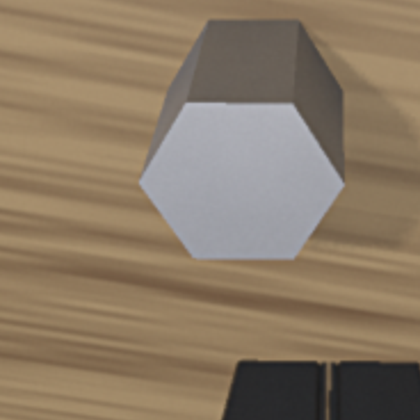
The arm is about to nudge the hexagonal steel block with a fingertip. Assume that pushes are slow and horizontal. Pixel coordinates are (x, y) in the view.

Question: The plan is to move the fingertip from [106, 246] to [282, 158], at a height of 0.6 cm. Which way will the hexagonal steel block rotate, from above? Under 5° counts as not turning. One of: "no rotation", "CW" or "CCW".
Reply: CCW
